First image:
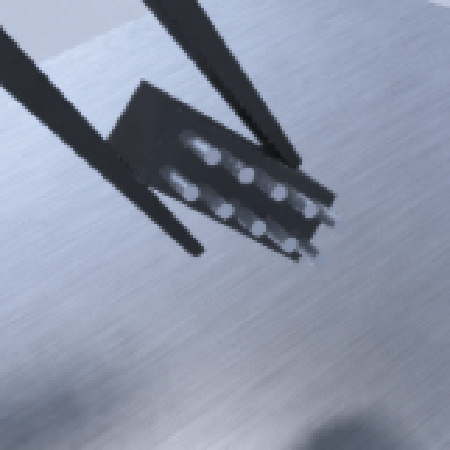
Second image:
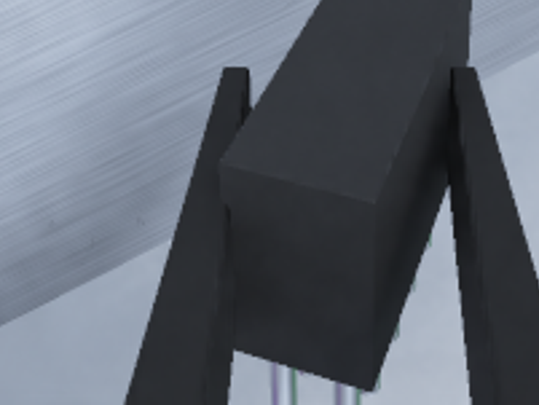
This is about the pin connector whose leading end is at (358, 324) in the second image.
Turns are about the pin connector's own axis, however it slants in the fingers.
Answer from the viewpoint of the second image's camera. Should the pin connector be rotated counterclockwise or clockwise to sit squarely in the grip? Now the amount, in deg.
counterclockwise, 19°
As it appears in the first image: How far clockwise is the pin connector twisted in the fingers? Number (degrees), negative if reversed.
-19
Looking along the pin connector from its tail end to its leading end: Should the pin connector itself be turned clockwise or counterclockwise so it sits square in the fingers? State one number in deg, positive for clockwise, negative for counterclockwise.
-19
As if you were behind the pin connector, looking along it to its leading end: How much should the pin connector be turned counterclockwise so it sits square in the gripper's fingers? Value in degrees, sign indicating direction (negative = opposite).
19
